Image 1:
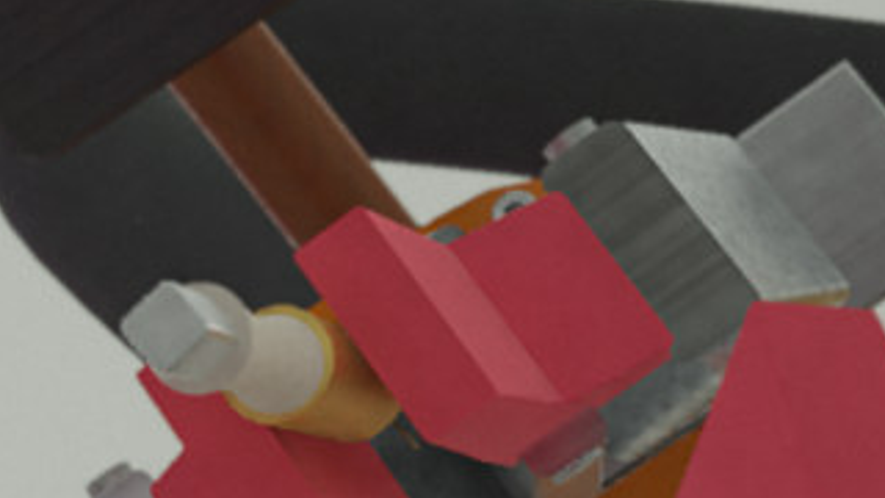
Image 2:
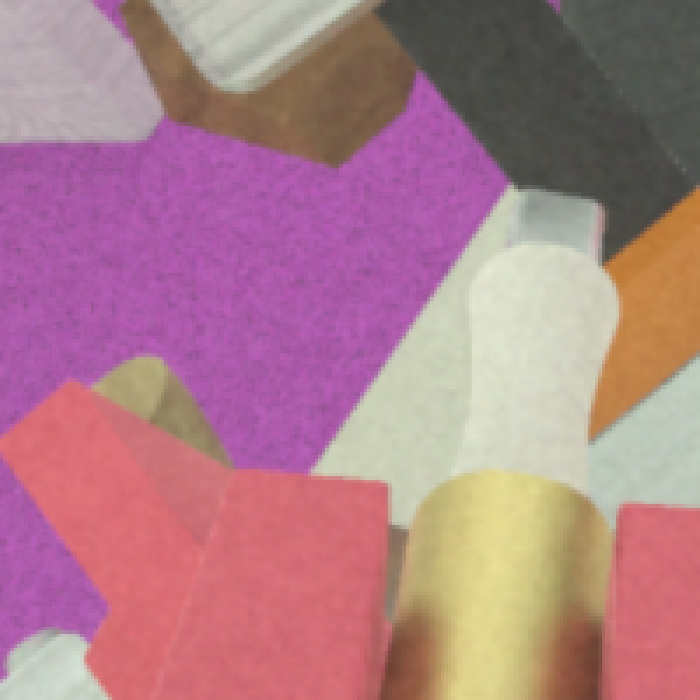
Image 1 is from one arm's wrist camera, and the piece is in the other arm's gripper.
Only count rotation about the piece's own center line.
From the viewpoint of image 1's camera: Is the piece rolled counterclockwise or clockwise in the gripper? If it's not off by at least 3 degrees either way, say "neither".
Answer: Counterclockwise
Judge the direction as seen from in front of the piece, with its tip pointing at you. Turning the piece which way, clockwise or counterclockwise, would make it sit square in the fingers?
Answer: Clockwise
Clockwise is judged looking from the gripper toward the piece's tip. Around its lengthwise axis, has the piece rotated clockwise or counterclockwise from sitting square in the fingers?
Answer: Clockwise
